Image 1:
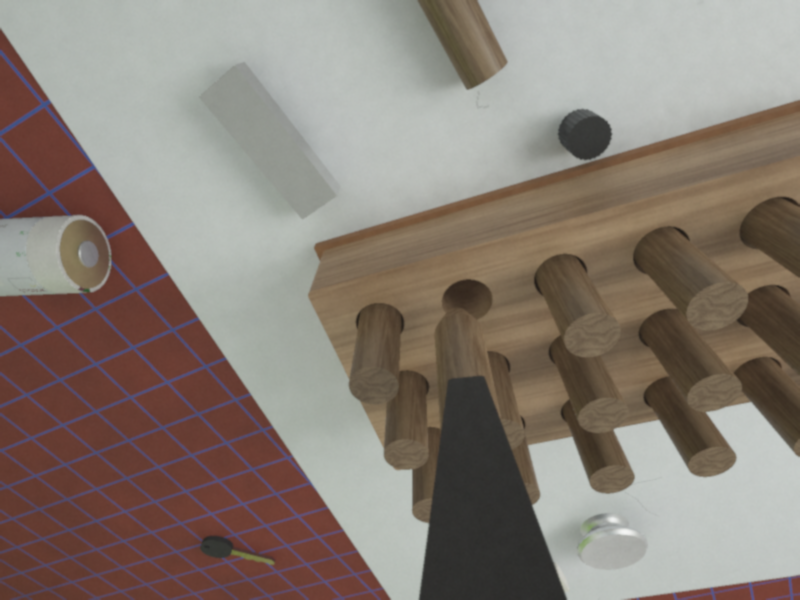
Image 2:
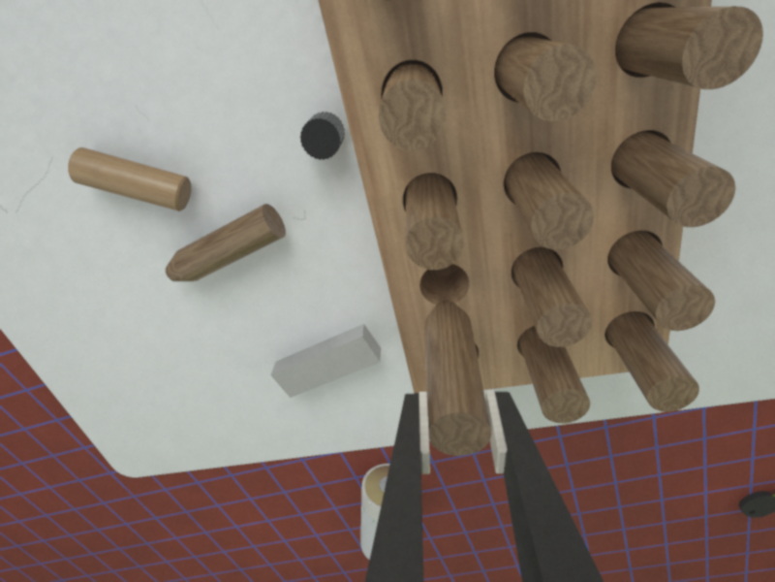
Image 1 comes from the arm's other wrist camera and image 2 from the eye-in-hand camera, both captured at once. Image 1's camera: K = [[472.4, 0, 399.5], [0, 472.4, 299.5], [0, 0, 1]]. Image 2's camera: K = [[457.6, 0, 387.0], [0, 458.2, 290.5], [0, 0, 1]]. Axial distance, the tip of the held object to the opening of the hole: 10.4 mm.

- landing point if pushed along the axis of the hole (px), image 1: (454, 302)
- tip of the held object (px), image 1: (456, 317)
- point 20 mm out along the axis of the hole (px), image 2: (448, 313)
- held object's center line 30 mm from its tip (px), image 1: (463, 370)
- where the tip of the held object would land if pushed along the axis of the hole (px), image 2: (444, 295)
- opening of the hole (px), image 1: (467, 301)
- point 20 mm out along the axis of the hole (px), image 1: (472, 331)
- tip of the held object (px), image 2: (445, 309)
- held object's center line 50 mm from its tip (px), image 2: (456, 405)
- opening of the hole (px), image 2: (444, 284)

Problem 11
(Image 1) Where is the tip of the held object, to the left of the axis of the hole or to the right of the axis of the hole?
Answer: left

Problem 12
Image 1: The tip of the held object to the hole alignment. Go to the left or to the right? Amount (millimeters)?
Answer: right, 5.0 mm
